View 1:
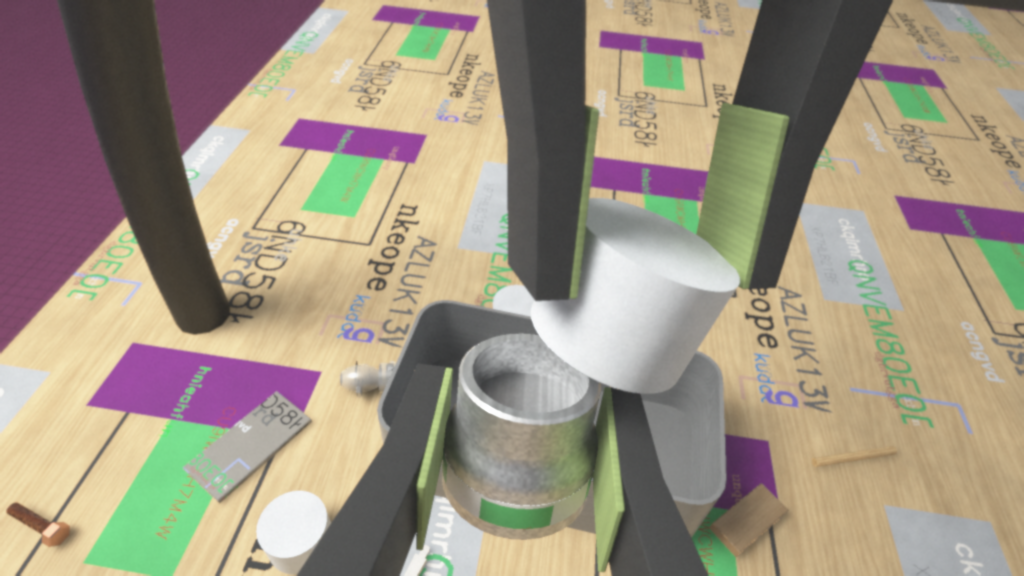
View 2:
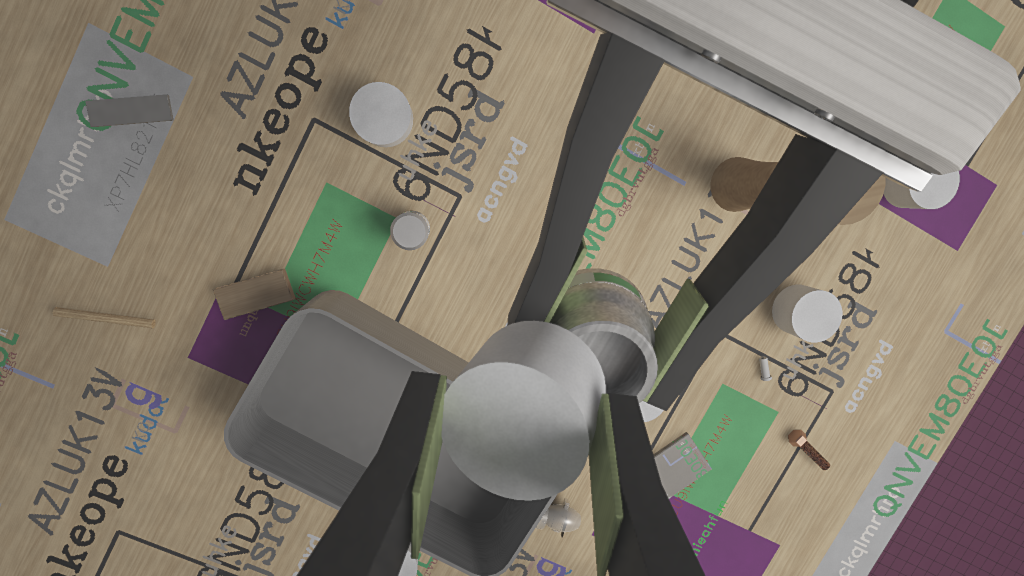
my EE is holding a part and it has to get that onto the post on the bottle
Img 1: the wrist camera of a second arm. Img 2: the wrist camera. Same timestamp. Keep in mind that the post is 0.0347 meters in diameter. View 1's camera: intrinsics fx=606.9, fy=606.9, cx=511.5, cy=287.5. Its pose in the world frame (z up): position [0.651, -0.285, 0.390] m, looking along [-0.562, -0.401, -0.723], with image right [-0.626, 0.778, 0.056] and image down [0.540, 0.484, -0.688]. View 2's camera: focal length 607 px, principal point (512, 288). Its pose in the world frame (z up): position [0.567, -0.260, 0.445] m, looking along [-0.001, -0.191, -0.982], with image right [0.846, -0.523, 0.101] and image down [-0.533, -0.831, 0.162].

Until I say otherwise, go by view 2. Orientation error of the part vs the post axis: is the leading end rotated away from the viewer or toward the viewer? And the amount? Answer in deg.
Away, 6 degrees

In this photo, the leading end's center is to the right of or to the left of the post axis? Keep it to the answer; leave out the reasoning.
Left

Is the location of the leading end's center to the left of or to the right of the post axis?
Left

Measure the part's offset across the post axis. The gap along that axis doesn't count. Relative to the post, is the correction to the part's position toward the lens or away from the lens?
Away from the lens

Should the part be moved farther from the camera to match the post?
Yes

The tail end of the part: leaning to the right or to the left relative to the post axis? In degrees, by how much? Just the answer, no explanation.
Left, 13 degrees

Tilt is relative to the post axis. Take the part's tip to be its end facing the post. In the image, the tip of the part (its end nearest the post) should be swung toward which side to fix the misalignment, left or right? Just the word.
left
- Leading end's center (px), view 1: (605, 338)
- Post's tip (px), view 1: (530, 372)
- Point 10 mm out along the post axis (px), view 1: (535, 338)
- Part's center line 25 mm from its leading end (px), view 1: (651, 253)
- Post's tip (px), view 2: (600, 372)
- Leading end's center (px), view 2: (538, 382)
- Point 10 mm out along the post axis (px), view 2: (603, 390)
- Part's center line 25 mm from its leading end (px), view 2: (515, 426)
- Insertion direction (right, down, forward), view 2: [0.04, -0.40, 0.91]
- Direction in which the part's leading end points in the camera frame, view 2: [0.28, -0.31, 0.91]
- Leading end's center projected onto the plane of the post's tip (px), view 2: (538, 369)
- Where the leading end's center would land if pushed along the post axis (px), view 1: (599, 362)

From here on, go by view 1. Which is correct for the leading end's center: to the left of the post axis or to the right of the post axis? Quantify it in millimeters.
Right, 16.3 mm
